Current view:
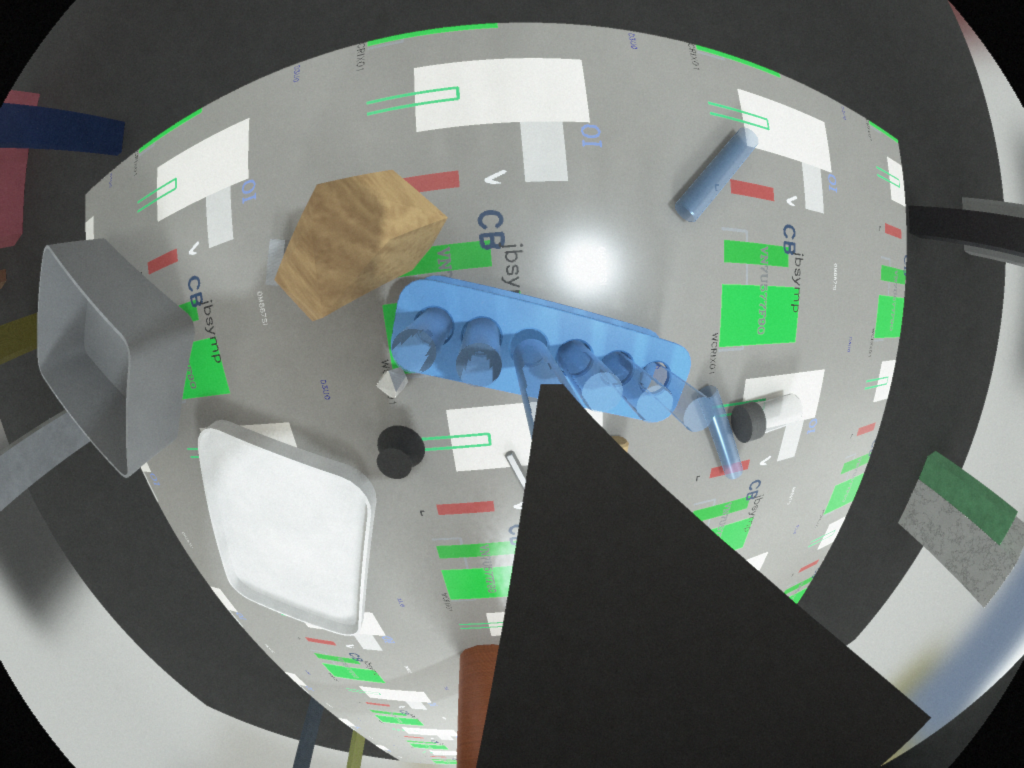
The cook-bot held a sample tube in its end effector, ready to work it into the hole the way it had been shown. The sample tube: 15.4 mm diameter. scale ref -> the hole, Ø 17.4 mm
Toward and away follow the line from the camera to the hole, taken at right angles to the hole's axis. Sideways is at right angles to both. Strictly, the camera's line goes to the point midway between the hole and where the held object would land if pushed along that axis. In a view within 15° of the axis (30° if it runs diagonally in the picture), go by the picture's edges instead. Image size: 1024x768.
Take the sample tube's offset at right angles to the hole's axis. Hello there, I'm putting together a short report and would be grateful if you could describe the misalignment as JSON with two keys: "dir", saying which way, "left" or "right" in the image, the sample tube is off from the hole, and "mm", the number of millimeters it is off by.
{"dir": "left", "mm": 0.8}

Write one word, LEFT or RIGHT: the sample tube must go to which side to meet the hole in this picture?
RIGHT

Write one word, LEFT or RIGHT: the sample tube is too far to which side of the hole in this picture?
LEFT
